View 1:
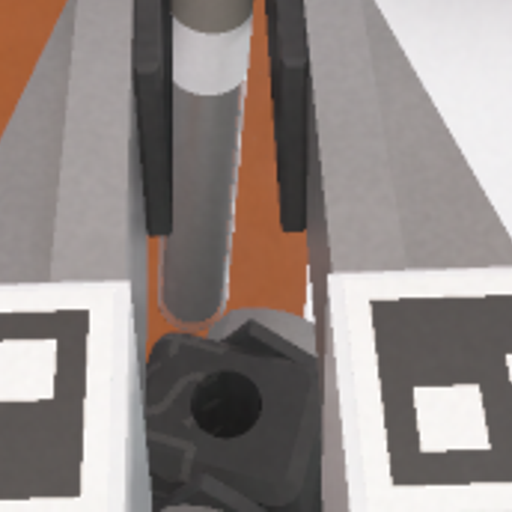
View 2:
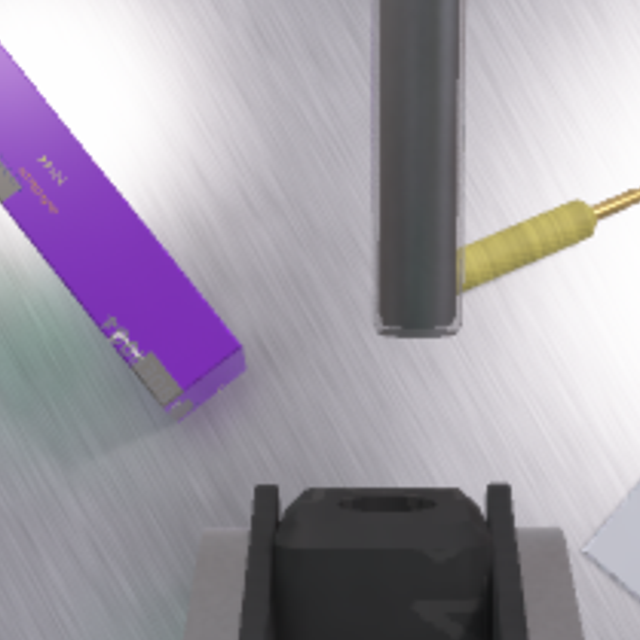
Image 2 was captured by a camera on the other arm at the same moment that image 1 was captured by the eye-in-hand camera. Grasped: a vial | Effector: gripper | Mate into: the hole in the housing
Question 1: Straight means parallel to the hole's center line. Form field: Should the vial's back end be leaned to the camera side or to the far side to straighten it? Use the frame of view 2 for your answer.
The back end should be leaned 4° to the far side.

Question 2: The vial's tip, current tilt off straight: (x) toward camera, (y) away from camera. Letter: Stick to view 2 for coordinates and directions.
y

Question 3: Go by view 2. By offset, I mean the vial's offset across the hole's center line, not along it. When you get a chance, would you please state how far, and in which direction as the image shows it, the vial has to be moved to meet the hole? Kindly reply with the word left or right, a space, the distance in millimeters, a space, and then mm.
left 2.8 mm

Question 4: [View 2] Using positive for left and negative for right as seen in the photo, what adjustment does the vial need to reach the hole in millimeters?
+2.8 mm

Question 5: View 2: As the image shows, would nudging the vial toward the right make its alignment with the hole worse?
Yes

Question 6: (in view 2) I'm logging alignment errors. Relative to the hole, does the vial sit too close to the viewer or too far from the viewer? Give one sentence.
It sits too far from the viewer.

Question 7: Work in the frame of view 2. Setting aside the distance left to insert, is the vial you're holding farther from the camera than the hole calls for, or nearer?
Farther

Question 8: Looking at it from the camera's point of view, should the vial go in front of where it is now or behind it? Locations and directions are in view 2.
front
